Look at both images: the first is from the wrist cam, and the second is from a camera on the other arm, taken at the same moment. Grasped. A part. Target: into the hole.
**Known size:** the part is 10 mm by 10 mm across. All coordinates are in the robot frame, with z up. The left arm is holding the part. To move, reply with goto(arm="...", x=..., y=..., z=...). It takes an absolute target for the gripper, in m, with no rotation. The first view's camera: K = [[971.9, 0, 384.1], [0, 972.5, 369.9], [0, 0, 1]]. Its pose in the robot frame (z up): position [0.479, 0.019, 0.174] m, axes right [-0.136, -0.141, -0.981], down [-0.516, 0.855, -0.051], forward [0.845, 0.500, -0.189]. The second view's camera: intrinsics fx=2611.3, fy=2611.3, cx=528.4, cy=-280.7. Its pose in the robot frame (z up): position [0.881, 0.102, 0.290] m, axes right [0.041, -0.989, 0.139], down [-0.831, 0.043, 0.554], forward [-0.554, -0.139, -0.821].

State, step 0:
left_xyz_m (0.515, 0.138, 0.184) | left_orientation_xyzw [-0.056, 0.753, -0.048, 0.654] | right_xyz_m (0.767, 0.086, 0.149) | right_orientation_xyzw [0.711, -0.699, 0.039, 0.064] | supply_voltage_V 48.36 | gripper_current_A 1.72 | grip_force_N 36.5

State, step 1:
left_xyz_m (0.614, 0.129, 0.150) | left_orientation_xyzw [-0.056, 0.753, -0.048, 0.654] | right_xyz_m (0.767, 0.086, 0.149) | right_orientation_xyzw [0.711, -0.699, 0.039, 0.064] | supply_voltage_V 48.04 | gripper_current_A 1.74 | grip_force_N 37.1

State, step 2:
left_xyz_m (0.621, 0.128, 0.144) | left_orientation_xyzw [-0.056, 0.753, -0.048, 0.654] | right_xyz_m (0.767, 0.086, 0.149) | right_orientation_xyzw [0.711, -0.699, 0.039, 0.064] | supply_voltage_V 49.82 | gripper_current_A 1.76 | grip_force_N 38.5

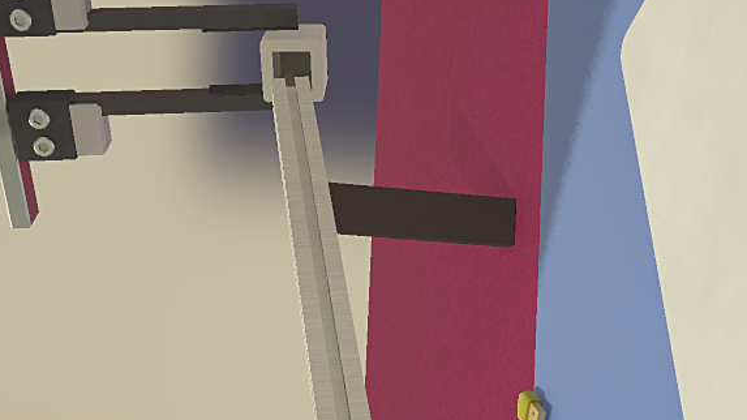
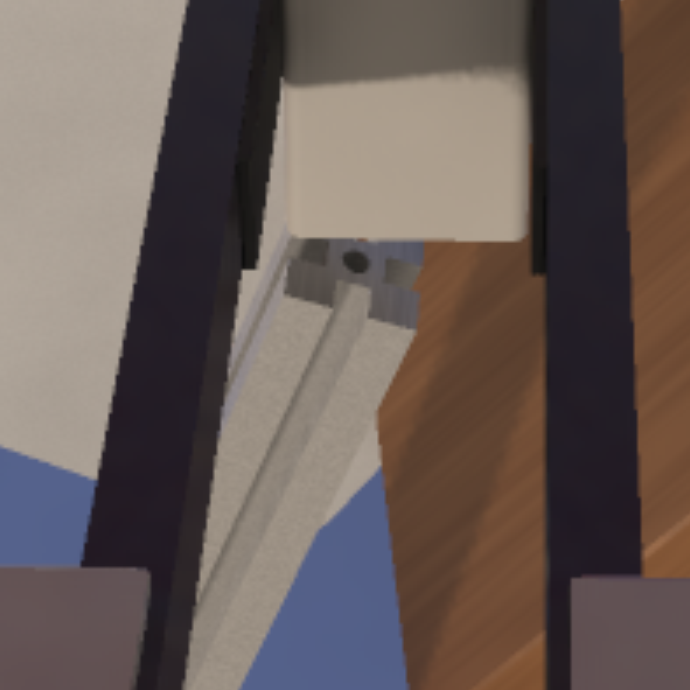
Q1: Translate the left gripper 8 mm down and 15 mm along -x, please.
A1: goto(arm="left", x=0.606, y=0.128, z=0.136)

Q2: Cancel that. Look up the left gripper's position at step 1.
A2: (0.614, 0.129, 0.150)
